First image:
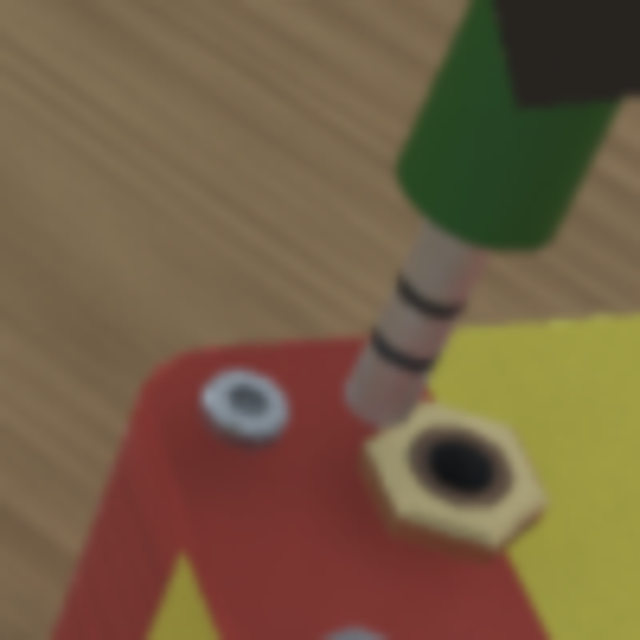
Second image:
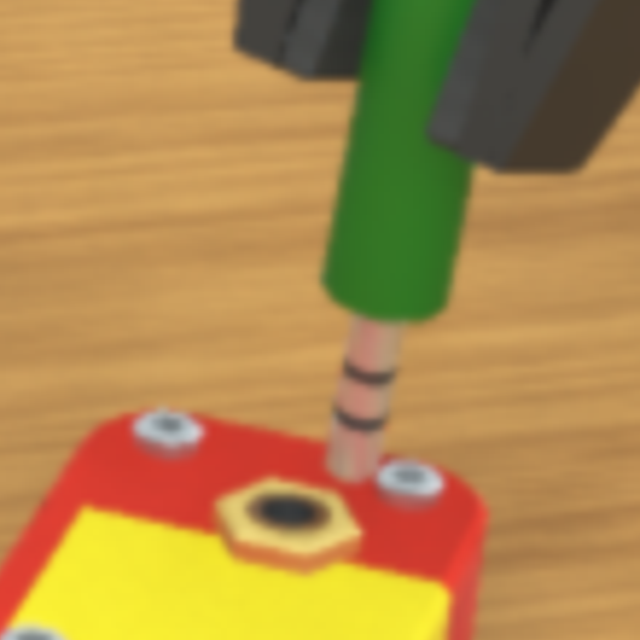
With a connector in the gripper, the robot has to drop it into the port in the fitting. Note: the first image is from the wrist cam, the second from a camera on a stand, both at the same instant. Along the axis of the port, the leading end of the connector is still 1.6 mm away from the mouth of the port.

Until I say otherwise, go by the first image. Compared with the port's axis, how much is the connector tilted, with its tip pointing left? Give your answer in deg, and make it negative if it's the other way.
1

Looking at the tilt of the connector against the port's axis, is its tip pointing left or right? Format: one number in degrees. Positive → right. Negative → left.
-1

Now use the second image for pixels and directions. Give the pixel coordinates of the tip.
[349, 471]

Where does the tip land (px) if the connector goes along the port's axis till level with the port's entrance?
[347, 492]

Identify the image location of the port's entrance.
[288, 512]

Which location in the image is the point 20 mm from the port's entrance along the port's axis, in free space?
[320, 227]

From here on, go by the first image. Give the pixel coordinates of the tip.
[374, 410]

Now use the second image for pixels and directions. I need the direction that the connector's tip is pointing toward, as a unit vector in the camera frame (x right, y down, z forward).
[-0.16, 0.91, 0.39]

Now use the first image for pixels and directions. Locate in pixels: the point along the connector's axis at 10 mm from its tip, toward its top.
[447, 259]

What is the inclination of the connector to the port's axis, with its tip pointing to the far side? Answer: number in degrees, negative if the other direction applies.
-7

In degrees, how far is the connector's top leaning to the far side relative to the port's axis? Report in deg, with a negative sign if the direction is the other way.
7

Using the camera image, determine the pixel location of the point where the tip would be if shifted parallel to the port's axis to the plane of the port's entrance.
[365, 431]

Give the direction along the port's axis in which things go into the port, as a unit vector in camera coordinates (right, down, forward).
[-0.33, 0.77, 0.55]

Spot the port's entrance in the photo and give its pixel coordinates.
[460, 467]

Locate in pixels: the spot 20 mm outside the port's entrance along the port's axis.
[596, 184]

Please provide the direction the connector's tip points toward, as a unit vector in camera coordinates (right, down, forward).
[-0.38, 0.81, 0.44]

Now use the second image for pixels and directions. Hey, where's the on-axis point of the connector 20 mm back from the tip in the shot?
[400, 206]
